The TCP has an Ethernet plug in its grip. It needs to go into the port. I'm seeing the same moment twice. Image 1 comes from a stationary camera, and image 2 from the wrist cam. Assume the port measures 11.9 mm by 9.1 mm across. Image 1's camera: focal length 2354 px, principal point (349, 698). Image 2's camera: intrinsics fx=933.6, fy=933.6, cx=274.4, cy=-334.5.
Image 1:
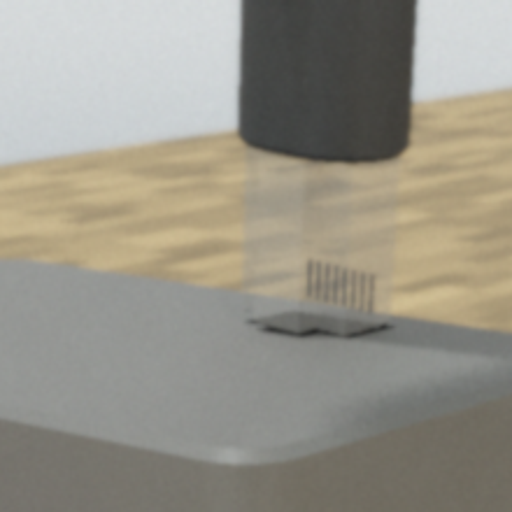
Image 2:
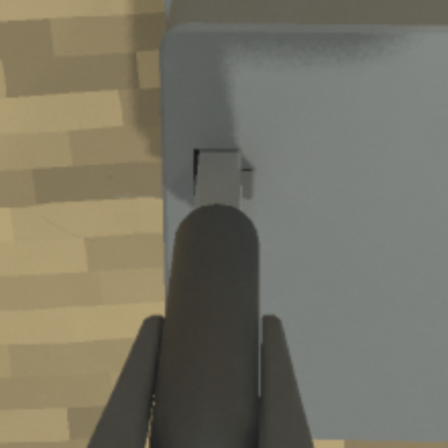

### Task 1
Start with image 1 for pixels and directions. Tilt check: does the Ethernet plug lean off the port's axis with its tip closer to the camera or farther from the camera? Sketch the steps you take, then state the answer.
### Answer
If it were straight, the Ethernet plug would be seen about 79° from end-on
It's seen about 74° from end-on
Its rear end leans 79 - 74 = 5° closer to the camera, so its tip points farther from the camera
Answer: farther

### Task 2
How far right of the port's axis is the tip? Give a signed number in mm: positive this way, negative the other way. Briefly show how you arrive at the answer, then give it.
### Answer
Tip at (315, 317), port at (320, 324)
Gap along the axis ≈ 0.7 mm
Pushed straight in, it lands at (315, 325)
Its miss has a component of 4.6 px left
Scale that way ≈ 11.33 px/mm
Offset = 4.6 / 11.33 = 0.4 mm
Answer: -0.4

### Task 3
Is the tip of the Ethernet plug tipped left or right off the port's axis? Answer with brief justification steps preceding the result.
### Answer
Tip at (315, 317)
20 mm back along its center line: (325, 86)
If it were straight, that would be at (316, 83)
The difference has a component of 8.7 px right
At about 11.8 px/mm, that's 8.7 / 11.8 = 0.7 mm
Its rear end leans asin(0.7 / 20) = 2° that way, so its tip points left
Answer: left
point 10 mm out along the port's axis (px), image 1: (320, 209)
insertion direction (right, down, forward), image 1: [-0.01, 0.94, 0.34]
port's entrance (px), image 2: (215, 183)
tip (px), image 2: (220, 185)
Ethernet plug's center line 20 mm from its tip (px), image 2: (215, 279)
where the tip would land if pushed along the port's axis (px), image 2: (221, 182)
